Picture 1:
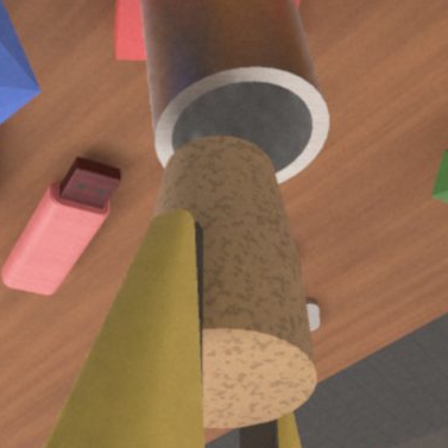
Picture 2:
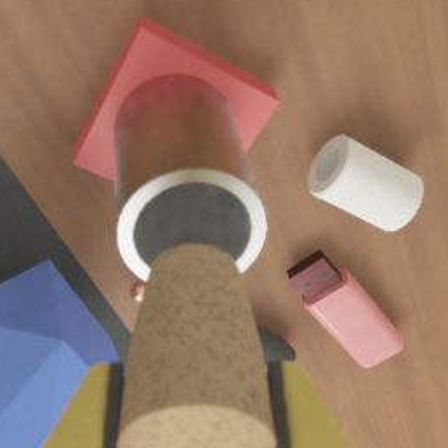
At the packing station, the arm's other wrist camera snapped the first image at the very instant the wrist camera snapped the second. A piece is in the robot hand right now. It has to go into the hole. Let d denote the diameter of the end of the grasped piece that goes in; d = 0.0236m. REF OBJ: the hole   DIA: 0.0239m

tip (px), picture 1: (219, 177)
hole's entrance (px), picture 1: (242, 136)
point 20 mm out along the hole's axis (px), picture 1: (260, 228)
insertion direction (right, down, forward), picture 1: [-0.12, -0.79, 0.60]
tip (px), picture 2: (194, 278)
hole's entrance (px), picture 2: (192, 234)
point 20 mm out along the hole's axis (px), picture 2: (204, 302)
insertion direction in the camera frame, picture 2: [-0.10, -0.70, 0.71]
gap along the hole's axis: 7.4 mm
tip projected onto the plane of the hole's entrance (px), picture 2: (190, 255)
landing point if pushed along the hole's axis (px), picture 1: (213, 144)
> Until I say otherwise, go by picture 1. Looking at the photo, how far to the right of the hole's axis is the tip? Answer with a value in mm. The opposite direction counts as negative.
-5.0
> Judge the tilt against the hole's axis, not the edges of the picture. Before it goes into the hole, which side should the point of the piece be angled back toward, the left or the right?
It should be angled back toward the left.
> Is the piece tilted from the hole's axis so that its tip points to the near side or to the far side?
far side
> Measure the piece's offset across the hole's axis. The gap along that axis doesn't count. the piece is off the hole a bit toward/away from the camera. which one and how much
away, 0.8 mm
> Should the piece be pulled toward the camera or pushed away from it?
pulled
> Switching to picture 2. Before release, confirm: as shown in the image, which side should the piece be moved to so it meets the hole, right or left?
Right
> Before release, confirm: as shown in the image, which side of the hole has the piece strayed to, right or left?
Left
